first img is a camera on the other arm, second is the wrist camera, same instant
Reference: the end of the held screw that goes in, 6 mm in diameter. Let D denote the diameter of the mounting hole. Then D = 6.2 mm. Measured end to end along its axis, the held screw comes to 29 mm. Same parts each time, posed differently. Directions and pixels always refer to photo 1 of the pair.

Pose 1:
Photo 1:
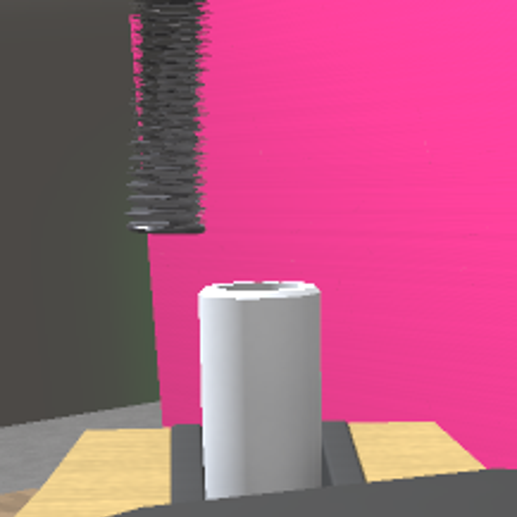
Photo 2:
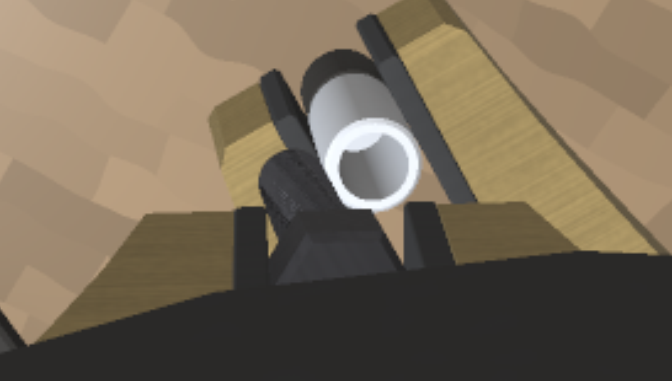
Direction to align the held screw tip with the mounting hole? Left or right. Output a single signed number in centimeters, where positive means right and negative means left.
0.7

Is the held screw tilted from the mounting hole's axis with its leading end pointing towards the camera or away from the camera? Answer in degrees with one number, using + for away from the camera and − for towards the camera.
1

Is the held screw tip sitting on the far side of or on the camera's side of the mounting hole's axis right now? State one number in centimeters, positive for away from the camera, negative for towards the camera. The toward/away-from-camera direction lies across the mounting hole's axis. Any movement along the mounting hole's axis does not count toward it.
0.4
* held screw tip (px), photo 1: (166, 231)

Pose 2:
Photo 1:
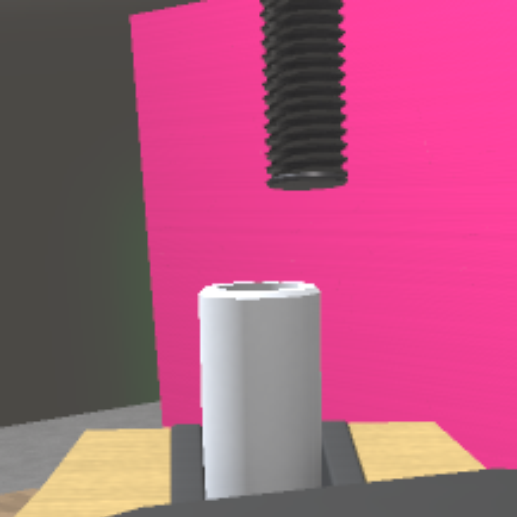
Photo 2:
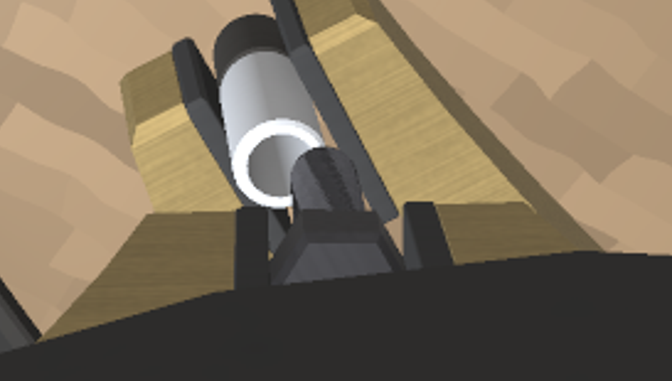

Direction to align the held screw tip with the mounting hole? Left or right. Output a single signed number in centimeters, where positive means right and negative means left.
-0.3

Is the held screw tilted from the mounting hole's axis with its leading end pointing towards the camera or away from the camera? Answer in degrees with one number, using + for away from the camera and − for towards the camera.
-9

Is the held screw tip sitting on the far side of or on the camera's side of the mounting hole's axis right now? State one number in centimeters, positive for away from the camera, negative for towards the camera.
0.1
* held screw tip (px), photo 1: (307, 185)

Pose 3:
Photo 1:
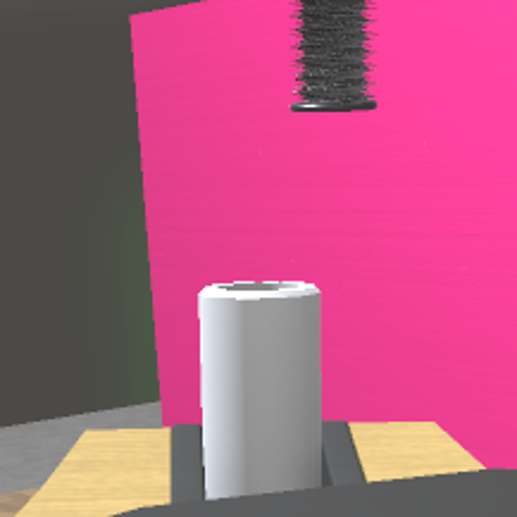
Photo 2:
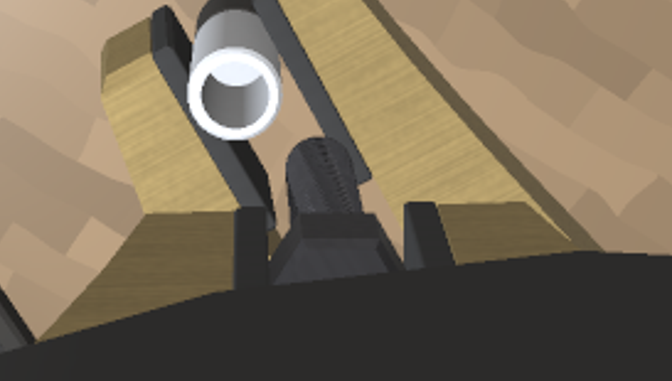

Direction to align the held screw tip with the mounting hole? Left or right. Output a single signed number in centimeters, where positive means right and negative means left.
-0.5

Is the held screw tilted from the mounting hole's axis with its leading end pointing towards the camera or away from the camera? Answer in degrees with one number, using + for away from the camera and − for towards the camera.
3

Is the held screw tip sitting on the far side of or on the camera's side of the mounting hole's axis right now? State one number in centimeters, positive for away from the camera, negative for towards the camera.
-0.6
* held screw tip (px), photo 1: (334, 110)
